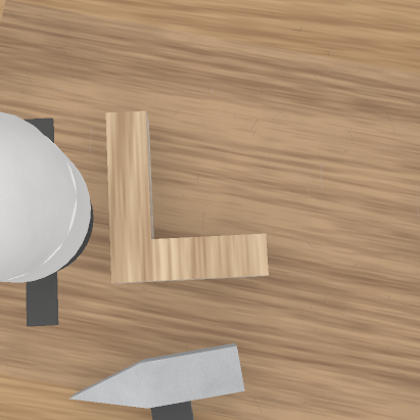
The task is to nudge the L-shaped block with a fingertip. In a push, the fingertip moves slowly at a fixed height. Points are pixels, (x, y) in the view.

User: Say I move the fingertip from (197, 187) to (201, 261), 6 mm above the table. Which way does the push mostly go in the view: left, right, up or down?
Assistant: down

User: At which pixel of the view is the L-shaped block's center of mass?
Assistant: (162, 222)

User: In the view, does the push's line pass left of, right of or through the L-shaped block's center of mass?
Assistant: Right of it

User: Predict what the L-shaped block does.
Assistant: It slides, and turns clockwise by about 15° (seen from above).
